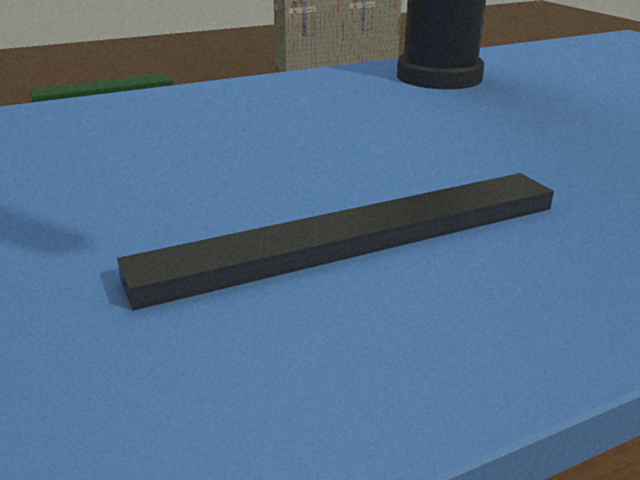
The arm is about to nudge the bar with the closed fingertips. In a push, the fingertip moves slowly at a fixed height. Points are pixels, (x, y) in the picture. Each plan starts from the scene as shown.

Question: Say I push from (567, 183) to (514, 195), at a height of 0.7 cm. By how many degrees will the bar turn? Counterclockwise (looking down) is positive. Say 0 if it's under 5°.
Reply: 0

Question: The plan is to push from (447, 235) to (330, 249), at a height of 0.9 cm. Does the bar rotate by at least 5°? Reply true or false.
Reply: false

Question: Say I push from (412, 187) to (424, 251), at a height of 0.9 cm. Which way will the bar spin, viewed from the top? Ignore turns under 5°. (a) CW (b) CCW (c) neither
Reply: a

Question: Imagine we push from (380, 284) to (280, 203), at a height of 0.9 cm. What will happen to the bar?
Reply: It slides, and turns clockwise by about 30° (seen from above).

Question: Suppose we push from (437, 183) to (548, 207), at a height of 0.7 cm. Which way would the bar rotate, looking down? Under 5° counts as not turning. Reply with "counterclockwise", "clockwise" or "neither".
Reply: clockwise

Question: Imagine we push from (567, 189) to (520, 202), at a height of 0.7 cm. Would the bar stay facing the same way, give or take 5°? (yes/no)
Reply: yes

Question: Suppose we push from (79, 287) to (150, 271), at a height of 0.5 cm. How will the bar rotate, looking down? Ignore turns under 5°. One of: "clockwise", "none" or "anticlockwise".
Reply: none
